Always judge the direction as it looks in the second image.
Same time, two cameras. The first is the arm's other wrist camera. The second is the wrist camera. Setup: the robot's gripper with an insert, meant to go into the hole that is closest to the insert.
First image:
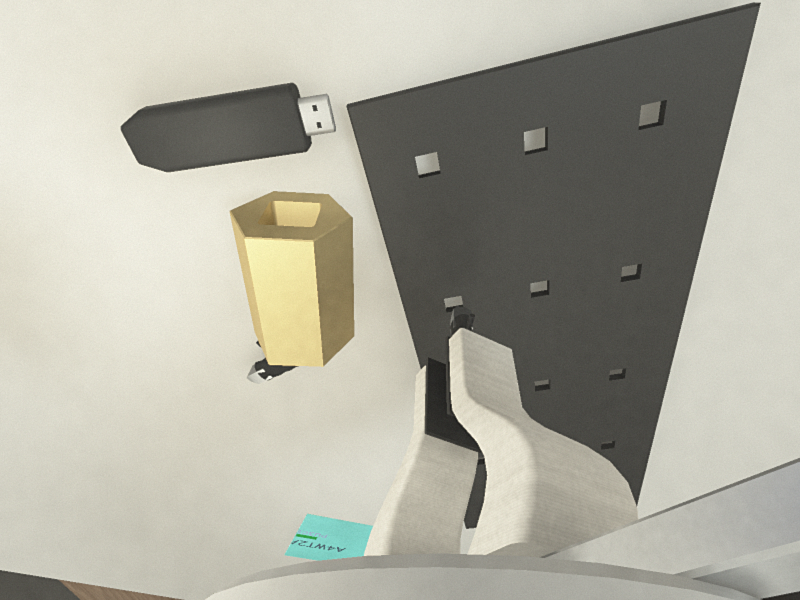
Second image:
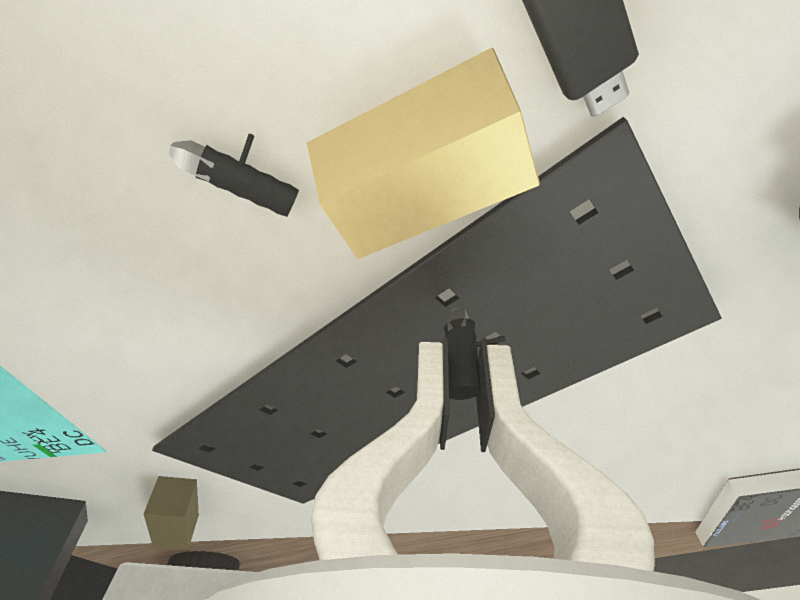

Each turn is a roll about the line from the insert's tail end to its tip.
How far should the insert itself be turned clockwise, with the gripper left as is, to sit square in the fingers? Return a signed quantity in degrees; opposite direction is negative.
22.2
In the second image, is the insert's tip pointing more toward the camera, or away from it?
Away
